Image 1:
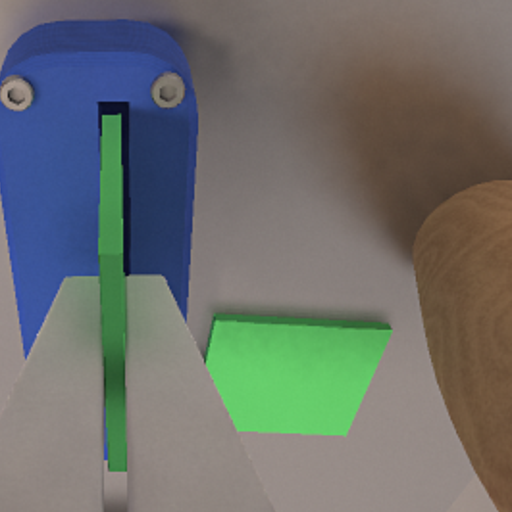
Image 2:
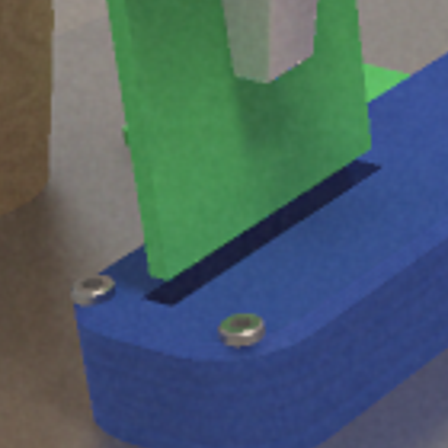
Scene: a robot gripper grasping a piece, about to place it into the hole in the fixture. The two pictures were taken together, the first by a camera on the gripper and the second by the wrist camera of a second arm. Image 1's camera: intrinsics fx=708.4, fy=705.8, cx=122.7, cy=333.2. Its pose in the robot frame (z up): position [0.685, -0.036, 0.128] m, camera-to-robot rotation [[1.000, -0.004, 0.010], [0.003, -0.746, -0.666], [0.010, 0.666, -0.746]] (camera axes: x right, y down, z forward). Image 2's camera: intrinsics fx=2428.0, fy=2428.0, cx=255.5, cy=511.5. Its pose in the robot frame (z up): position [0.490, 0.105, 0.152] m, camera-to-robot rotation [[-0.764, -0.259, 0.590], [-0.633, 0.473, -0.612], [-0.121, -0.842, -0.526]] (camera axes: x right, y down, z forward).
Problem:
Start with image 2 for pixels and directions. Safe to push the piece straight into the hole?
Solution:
Yes. It's lined up and straight, so push it straight in.
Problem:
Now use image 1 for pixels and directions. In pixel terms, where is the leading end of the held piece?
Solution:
[114, 226]
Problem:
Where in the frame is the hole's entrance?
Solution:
[116, 218]
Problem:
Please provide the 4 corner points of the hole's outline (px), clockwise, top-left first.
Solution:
[97, 102], [129, 101], [131, 311], [106, 312]
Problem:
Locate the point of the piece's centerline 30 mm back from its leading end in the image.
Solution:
[114, 337]
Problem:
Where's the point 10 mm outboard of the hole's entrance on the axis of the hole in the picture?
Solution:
[116, 250]
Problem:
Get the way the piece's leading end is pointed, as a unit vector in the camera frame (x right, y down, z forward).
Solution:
[-0.01, -0.67, 0.74]
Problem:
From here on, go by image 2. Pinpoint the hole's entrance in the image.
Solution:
[267, 229]
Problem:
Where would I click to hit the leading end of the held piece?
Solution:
[265, 210]
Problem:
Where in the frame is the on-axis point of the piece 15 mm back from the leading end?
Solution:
[251, 102]
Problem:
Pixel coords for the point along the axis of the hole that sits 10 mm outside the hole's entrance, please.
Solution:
[258, 158]
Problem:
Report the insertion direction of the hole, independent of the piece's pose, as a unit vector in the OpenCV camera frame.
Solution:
[0.12, 0.84, 0.53]
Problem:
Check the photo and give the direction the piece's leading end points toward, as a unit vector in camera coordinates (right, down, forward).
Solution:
[0.12, 0.84, 0.52]
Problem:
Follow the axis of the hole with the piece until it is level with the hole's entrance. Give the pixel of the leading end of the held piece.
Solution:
[268, 231]
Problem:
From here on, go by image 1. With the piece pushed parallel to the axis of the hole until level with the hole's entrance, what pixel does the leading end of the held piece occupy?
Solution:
[114, 217]
